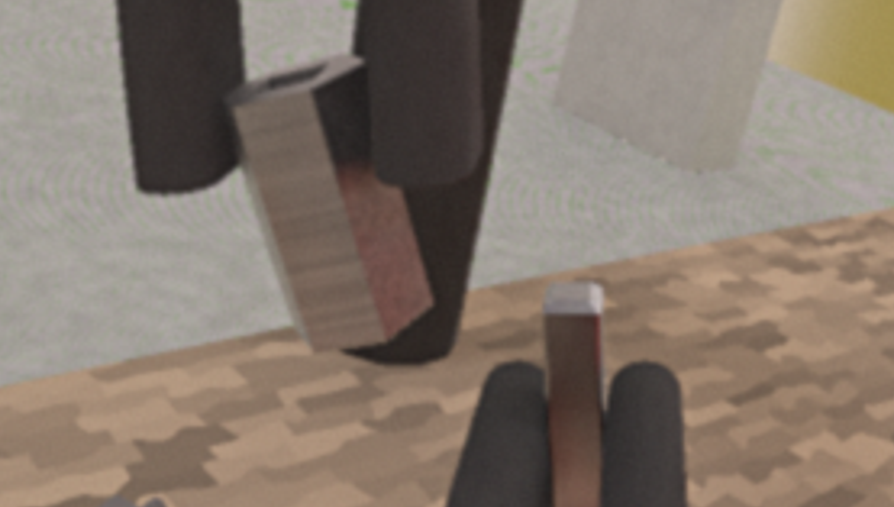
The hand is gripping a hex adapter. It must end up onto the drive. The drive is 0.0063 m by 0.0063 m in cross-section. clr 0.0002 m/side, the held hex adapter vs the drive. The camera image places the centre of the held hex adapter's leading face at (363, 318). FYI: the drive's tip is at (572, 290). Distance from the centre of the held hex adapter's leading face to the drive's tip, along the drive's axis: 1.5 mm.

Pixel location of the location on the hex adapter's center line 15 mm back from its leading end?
(321, 184)
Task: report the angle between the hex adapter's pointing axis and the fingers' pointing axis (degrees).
12
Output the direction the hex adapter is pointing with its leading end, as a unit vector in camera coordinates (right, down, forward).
[0.18, 0.88, 0.44]
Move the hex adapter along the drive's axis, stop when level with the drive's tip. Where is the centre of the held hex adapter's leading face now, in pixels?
(365, 330)
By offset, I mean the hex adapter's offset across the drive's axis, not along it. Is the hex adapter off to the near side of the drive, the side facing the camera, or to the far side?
near
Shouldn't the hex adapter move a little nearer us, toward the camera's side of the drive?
No
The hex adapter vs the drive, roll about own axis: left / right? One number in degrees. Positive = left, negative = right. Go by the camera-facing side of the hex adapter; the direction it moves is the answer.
-2
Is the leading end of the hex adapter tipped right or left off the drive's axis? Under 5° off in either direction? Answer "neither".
Right
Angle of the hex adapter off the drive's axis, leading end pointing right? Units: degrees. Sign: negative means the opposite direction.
+10
